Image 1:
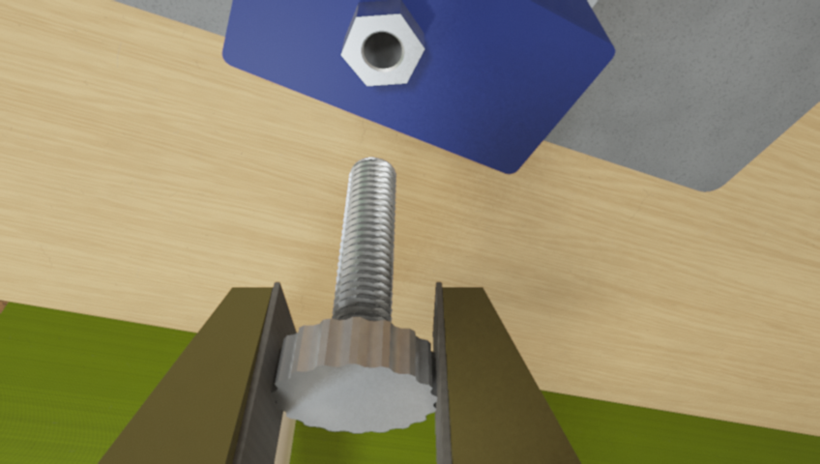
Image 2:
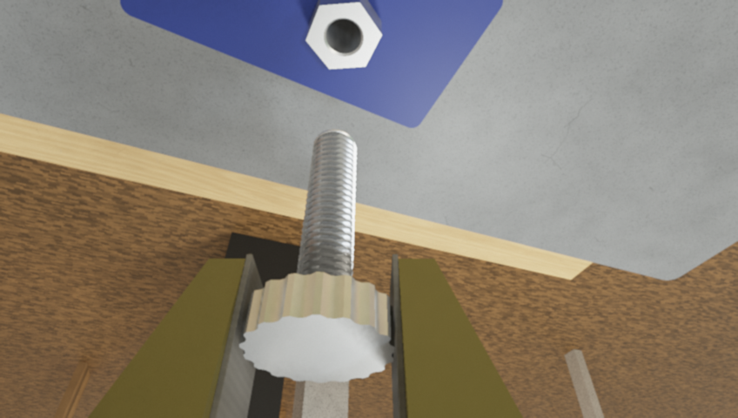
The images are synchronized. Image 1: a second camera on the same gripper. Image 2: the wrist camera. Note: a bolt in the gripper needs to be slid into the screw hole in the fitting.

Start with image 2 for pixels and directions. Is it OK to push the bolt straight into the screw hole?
Yes. It's lined up and straight, so guide it straight in.

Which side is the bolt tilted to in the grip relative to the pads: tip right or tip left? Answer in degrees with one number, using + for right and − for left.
0
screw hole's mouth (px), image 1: (382, 52)
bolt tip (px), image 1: (373, 174)
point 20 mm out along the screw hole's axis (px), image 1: (378, 101)
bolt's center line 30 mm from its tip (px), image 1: (361, 328)
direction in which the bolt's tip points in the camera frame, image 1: [0.00, -0.74, 0.67]
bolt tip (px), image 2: (335, 145)
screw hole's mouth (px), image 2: (343, 37)
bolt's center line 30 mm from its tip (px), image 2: (324, 284)
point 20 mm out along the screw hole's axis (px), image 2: (340, 81)
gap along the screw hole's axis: 41.8 mm
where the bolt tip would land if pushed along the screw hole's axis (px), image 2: (343, 37)
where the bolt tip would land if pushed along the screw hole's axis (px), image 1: (382, 52)
